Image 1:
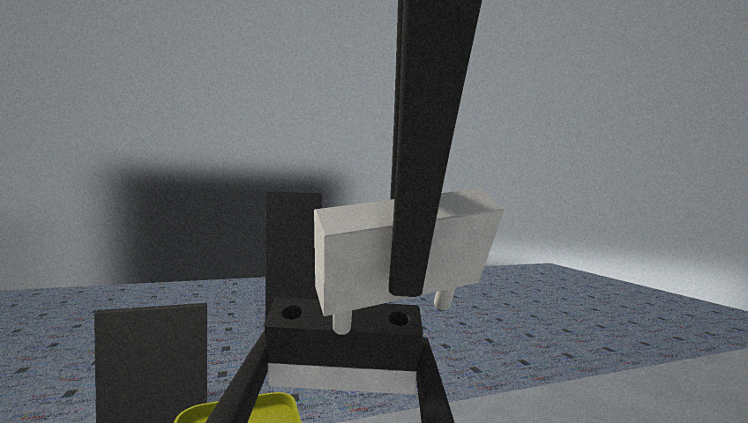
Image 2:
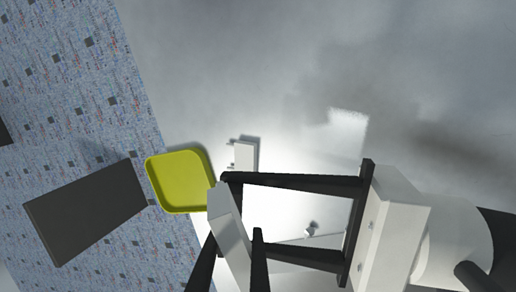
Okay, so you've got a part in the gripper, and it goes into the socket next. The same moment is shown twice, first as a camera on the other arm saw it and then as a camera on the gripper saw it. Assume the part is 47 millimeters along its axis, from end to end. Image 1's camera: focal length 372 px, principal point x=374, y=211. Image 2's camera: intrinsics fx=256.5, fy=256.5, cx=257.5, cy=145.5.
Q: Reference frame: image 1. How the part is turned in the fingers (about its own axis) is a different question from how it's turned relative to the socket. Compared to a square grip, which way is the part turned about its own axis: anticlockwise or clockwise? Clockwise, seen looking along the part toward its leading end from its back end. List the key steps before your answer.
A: Across its leading end, its midline runs from x=333, y=330 to x=448, y=303
Square in the fingers, that would run from x=332, y=311 to x=455, y=320
So it's rolled about 21° anticlockwise
So: Anticlockwise

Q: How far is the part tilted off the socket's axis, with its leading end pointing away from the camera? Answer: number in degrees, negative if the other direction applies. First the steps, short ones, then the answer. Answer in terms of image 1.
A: Leading end at x=394, y=315
10 mm back along its center line: x=397, y=297
If it were straight, that would be at x=396, y=293
The difference has a component of 3.5 px nearer to the camera
At about 1.81 px/mm, that's 3.5 / 1.81 = 1.9 mm
Its back end leans asin(1.9 / 10) = 11° that way, so its leading end points further from the camera
So: 11

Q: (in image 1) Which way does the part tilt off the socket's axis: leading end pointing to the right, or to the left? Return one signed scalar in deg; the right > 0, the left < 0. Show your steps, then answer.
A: Leading end at x=394, y=315
10 mm back along its center line: x=397, y=297
If it were straight, that would be at x=396, y=293
The difference has a component of 0.8 px to the right
At about 2.92 px/mm, that's 0.8 / 2.92 = 0.3 mm
Its back end leans asin(0.3 / 10) = 2° that way, so its leading end points to the left
So: -2

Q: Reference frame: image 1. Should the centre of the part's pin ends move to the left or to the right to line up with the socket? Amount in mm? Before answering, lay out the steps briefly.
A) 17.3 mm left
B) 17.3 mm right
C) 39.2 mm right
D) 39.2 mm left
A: Leading end at x=394, y=315, socket at x=345, y=315
Gap along the axis ≈ 1.5 mm
Pushed straight in, it lands at x=393, y=319
Its miss has a component of 48.2 px to the right
Scale that way ≈ 2.79 px/mm
Offset = 48.2 / 2.79 = 17.3 mm
So: A

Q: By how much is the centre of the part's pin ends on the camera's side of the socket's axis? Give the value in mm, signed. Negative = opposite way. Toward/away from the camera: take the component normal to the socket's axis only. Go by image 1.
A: 0.3

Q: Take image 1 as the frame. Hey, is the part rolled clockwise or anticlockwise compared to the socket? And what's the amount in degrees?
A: 21° anticlockwise

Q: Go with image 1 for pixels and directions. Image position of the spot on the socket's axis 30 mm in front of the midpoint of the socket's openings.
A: x=348, y=242

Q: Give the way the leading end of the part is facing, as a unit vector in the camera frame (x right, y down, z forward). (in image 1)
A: [-0.08, 0.81, 0.58]

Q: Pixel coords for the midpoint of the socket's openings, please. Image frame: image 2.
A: x=228, y=227

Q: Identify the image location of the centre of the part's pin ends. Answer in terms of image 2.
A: x=230, y=208

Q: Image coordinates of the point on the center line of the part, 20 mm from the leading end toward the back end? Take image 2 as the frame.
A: x=232, y=225

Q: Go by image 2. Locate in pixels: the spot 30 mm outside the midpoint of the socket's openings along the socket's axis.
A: x=222, y=259

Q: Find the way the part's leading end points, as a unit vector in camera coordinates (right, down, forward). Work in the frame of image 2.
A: [-0.18, -0.31, 0.93]

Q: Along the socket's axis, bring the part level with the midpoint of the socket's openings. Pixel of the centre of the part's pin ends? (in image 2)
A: x=230, y=206

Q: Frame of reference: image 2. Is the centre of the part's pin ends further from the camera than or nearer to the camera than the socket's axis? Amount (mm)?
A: 17.2 mm nearer
